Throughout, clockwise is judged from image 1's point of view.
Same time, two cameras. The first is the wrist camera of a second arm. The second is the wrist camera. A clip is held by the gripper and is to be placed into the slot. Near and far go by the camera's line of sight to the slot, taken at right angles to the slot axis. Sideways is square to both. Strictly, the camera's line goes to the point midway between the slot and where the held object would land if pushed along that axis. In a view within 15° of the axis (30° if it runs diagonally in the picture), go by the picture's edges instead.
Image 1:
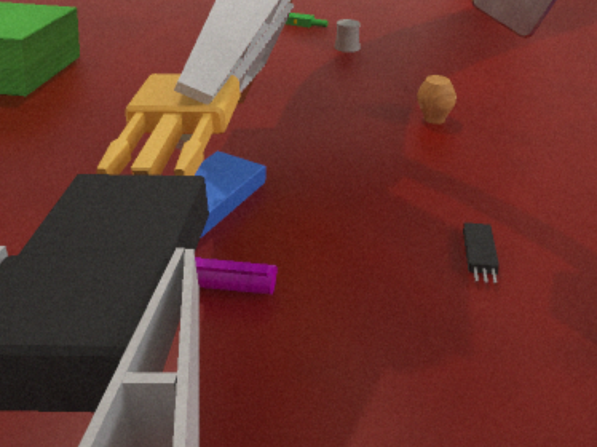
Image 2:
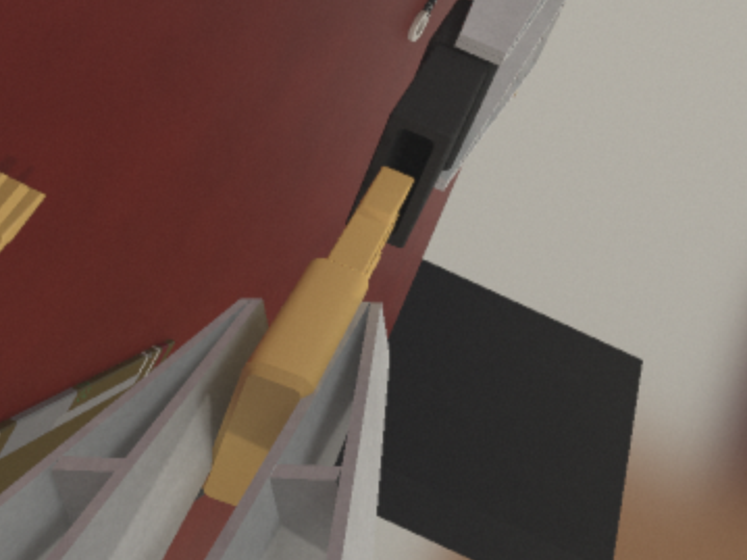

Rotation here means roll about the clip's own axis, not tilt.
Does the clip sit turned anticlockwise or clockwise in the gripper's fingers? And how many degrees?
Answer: 26° anticlockwise
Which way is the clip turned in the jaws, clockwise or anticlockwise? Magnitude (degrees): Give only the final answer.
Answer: 26° anticlockwise
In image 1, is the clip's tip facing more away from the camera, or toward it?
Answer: Toward
